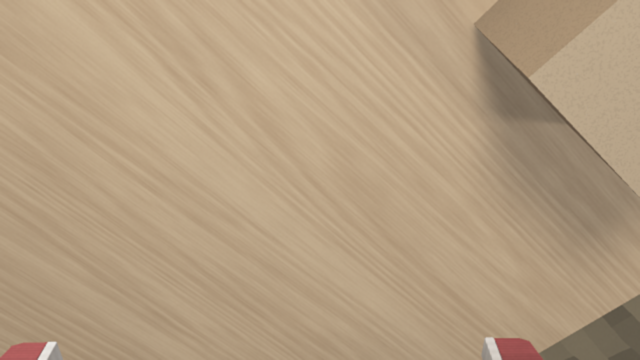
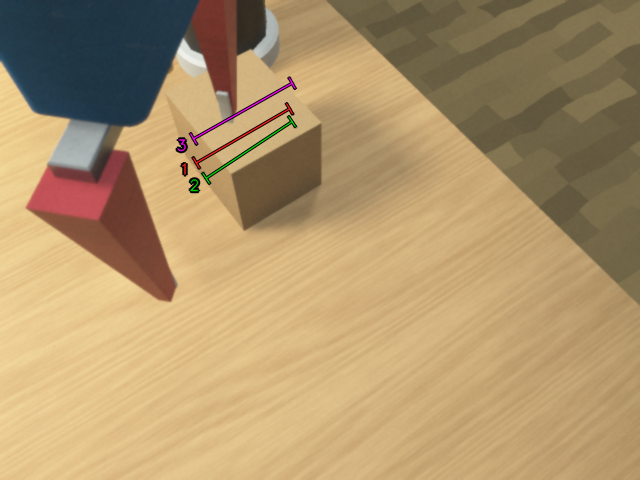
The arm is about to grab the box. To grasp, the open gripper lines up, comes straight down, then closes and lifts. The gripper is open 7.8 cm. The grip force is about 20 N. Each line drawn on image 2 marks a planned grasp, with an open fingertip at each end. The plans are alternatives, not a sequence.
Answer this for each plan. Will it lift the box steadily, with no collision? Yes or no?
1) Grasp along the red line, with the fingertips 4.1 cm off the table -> Yes
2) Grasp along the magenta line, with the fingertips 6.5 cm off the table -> Yes
